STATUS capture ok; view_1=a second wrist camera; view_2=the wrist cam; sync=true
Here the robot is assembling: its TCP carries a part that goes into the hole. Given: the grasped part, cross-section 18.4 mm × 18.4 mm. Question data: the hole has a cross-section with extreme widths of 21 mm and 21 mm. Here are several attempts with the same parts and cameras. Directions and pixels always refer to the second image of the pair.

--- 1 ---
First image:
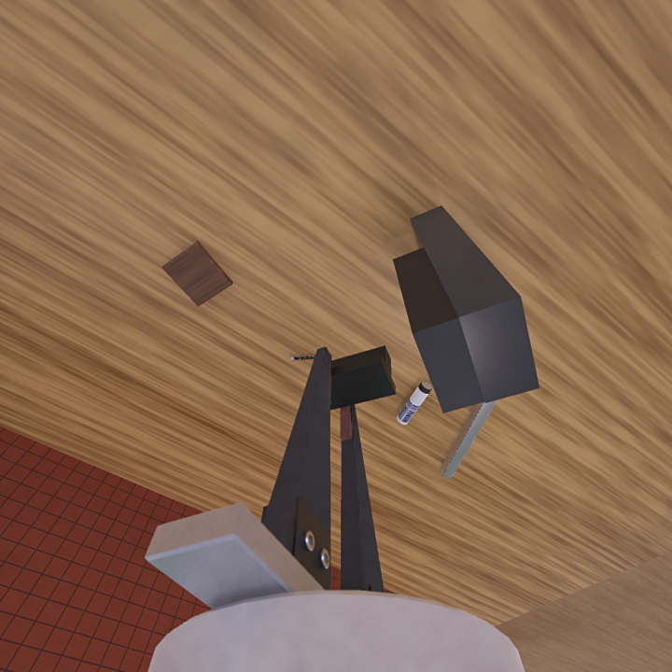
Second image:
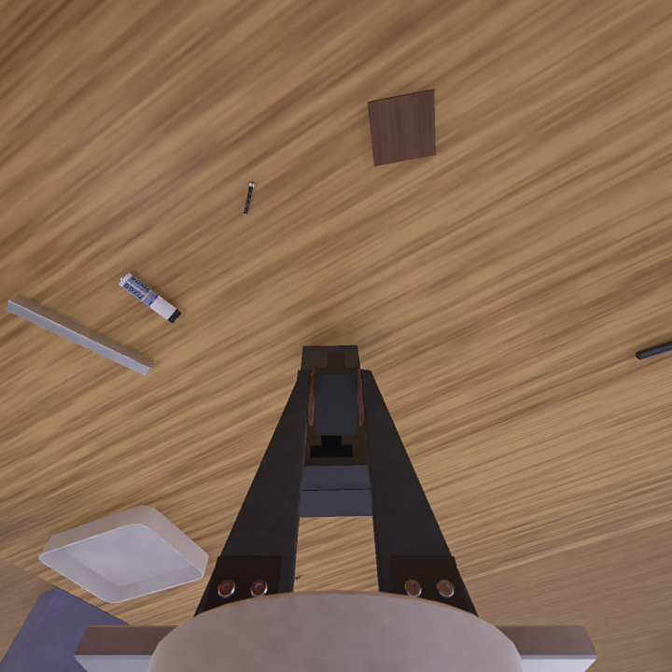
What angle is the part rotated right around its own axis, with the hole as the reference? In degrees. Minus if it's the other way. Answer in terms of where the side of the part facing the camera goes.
-1

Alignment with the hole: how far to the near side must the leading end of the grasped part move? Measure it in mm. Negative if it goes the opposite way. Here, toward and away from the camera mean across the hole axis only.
-2

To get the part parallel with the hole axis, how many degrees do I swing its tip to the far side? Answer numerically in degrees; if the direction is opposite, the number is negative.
4

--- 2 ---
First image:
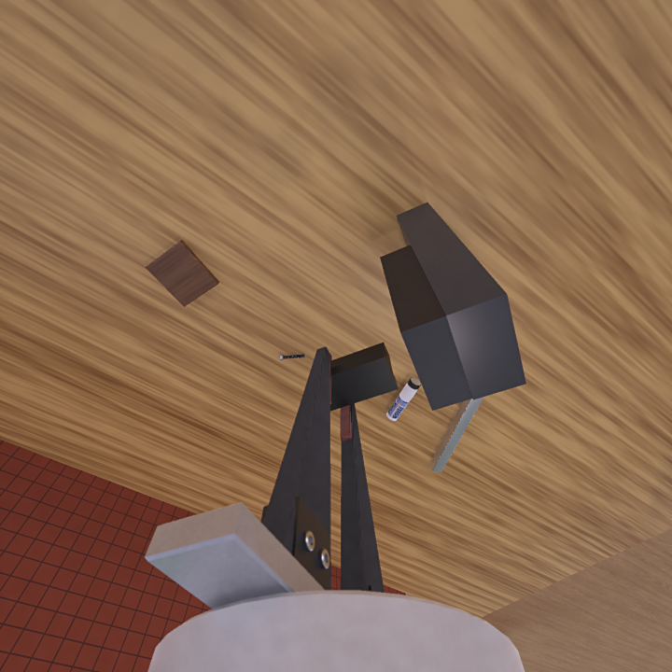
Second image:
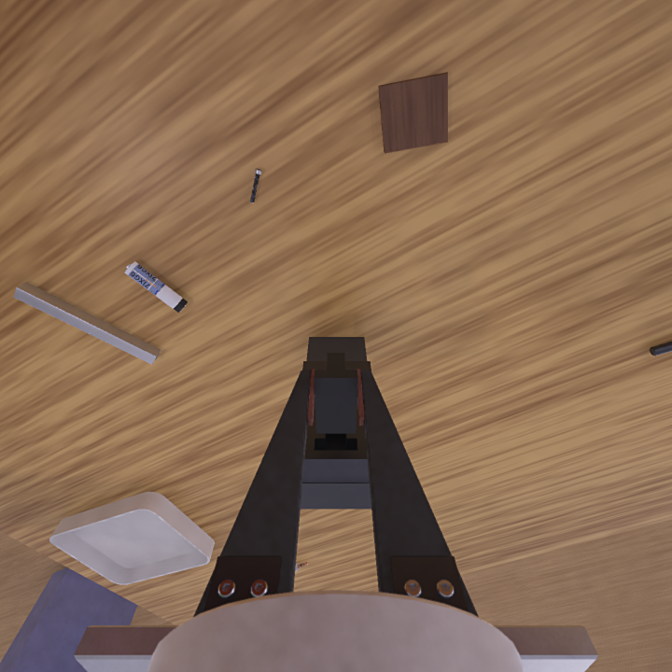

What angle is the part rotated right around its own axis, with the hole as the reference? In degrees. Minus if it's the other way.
0

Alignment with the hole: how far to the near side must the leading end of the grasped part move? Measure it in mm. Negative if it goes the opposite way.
0

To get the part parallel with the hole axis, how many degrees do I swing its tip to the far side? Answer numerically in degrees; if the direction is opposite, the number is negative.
0

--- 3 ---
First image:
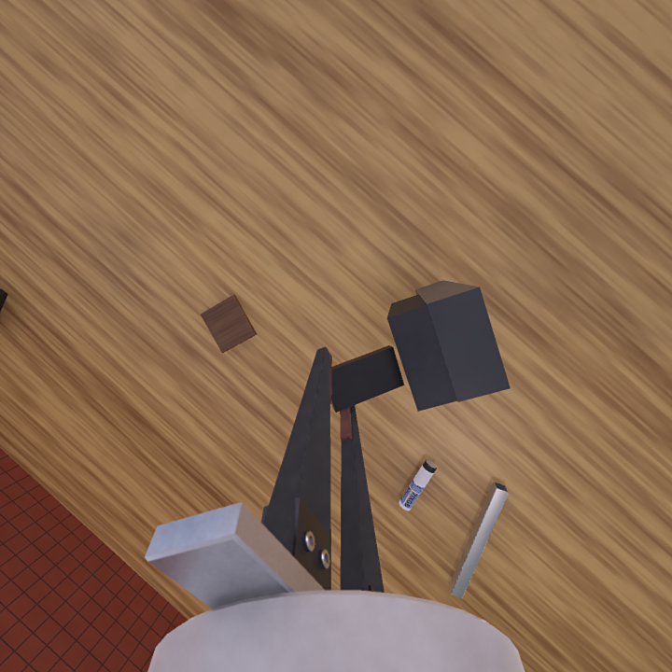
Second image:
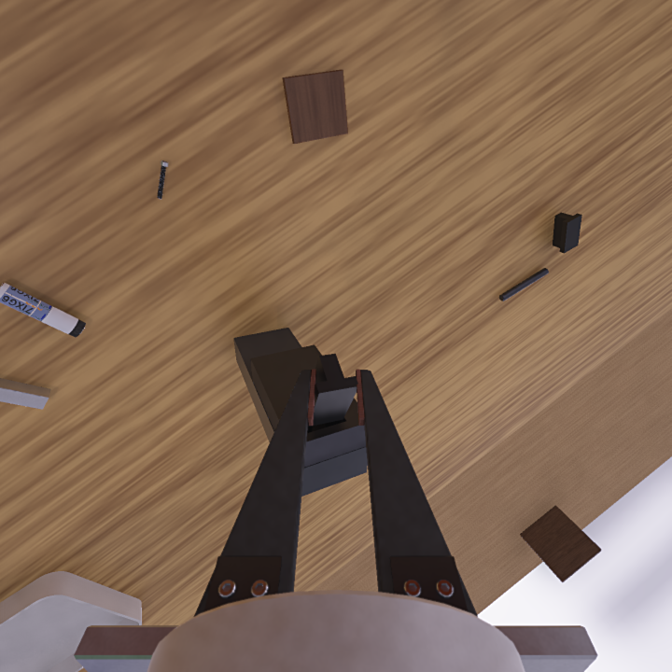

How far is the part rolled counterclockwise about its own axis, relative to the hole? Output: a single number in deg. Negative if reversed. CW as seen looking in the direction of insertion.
-5

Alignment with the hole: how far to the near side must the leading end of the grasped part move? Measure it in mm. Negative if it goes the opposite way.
-1

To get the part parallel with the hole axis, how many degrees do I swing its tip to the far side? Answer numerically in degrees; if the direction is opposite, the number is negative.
-20

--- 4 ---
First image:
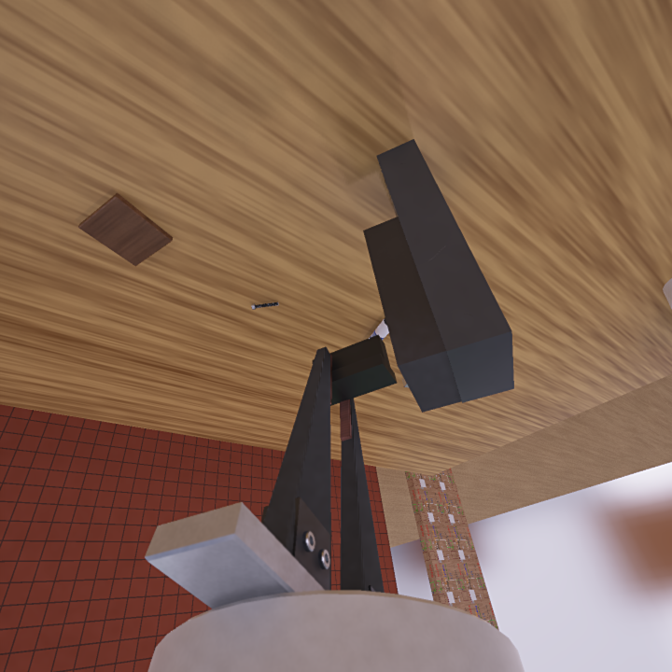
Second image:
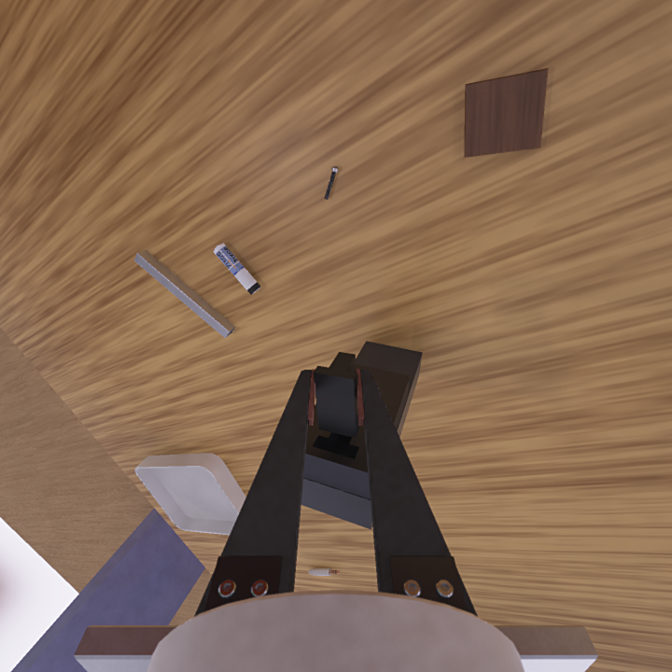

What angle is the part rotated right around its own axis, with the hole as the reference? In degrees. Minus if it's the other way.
0

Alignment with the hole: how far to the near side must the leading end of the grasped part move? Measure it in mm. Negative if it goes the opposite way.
4

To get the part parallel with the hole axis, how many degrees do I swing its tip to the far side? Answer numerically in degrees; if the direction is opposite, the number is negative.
1

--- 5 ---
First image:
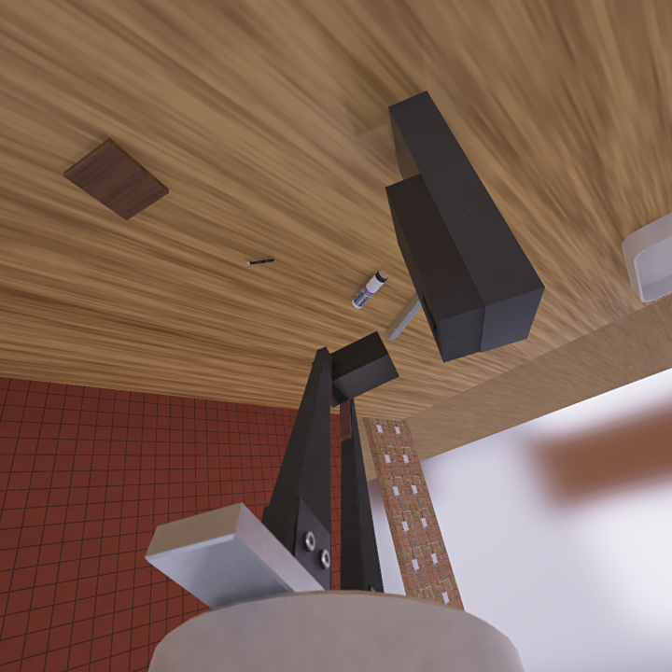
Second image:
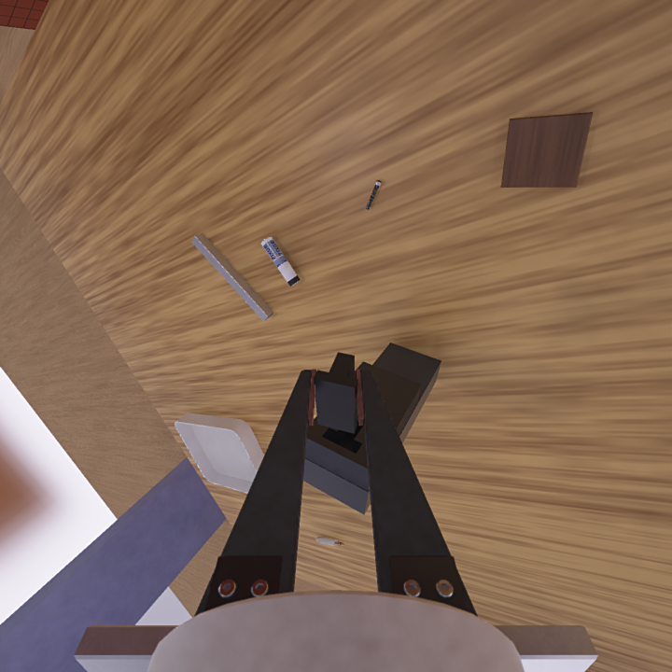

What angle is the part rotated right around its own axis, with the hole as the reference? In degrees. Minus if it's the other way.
12

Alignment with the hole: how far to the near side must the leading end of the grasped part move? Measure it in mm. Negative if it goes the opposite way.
-9

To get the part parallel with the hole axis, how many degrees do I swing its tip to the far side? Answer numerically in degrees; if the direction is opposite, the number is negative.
-8
